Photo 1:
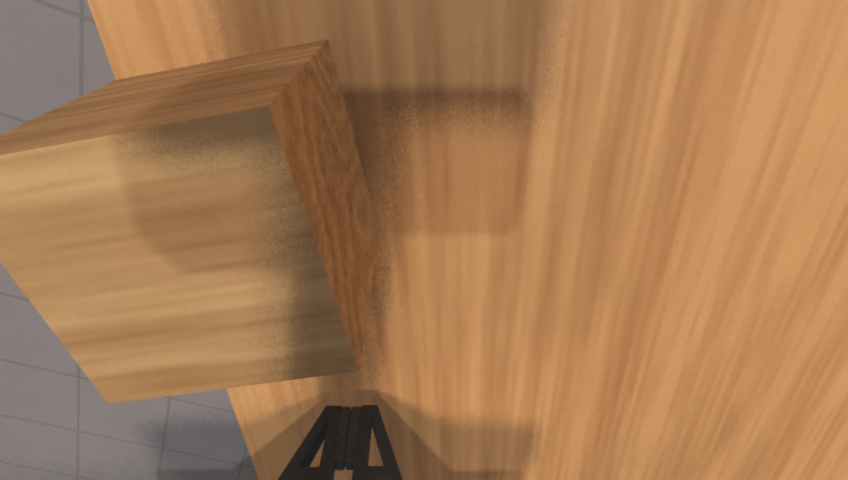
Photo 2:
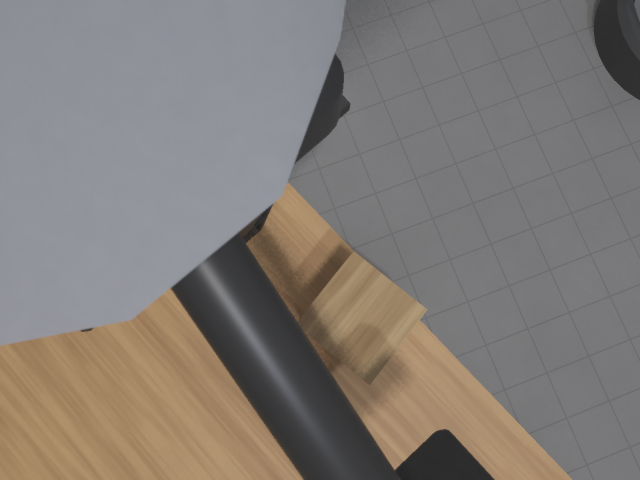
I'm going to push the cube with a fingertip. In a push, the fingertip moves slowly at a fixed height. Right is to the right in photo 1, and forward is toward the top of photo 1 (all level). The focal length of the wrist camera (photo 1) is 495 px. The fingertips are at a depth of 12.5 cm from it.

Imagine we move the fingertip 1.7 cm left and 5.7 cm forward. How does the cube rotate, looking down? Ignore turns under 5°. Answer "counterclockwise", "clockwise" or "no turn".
clockwise

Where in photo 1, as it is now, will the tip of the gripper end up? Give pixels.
[241, 212]

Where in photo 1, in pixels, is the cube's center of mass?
[224, 210]
